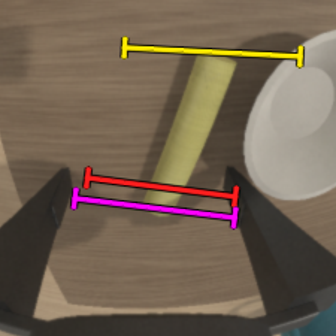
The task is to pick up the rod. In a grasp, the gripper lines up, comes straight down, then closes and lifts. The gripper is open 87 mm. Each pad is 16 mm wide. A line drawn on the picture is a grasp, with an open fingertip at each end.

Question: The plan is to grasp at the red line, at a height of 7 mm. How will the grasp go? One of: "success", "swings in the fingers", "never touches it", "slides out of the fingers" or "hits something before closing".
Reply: success
